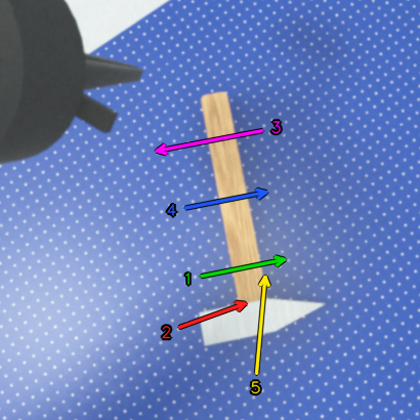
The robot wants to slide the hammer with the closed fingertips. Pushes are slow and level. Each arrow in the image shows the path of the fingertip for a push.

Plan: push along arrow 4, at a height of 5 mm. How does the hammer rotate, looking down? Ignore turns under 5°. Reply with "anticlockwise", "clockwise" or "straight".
clockwise
